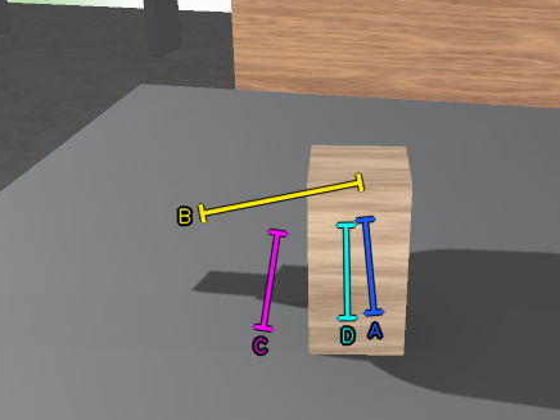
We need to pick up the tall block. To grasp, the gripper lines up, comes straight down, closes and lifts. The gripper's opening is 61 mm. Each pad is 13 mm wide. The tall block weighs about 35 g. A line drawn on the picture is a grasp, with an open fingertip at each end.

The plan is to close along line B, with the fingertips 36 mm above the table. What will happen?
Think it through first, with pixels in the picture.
Open fingertips: (202, 213) and (360, 182)
Way in: clear.
Between the pads: nothing. They close 10 mm to the side of it.
Answer: The fingers miss it, and close on air.
